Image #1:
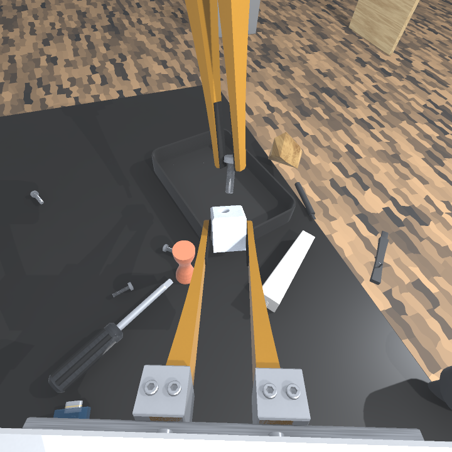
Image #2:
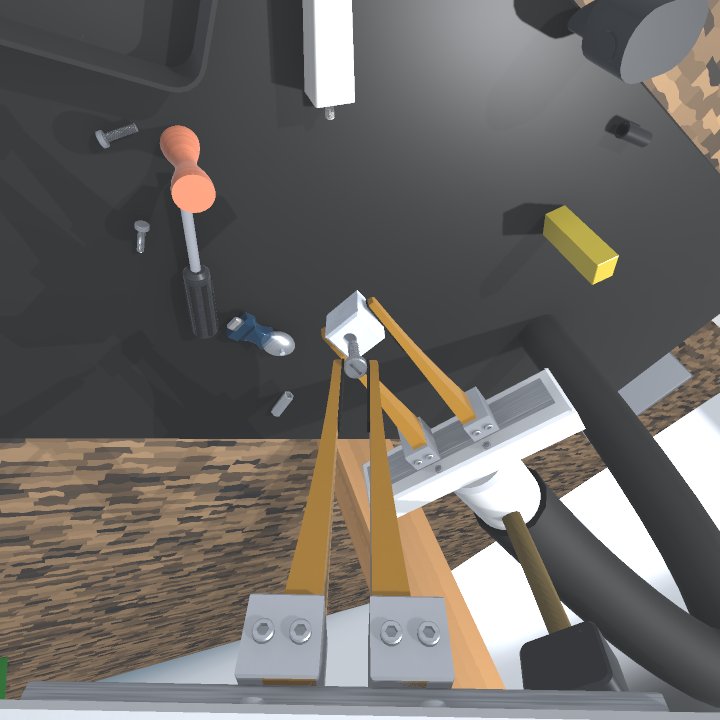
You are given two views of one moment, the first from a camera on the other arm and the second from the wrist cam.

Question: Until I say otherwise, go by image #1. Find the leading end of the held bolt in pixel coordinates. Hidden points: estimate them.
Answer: (229, 192)

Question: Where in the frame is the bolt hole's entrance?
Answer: (223, 210)

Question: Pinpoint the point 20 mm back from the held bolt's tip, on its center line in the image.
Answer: (231, 160)

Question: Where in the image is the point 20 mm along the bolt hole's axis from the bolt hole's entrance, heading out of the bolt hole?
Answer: (223, 180)

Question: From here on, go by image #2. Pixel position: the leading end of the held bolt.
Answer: (352, 345)

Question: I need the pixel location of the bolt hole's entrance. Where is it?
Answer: (349, 339)

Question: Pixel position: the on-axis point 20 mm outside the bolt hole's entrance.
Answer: (349, 362)

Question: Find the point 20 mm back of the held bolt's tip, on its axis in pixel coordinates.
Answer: (355, 366)

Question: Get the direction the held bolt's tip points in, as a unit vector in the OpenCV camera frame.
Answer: [-0.06, -0.46, 0.88]

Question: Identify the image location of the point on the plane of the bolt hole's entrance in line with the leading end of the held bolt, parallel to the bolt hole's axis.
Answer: (352, 332)

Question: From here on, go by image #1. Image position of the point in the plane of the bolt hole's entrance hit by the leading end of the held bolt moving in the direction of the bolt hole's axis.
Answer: (229, 209)

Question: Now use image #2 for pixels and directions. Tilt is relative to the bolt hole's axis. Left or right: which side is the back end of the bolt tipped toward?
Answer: Right

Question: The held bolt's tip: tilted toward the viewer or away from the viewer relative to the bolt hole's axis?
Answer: away

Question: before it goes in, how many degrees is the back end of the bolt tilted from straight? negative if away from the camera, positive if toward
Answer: +6°

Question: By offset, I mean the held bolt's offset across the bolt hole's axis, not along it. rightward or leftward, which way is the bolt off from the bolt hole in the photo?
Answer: rightward

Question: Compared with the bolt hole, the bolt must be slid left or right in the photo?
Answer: Left

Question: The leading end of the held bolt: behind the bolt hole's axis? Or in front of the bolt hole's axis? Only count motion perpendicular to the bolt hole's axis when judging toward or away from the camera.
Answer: in front

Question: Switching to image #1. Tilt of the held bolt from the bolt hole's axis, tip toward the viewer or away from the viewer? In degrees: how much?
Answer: toward, 3 degrees
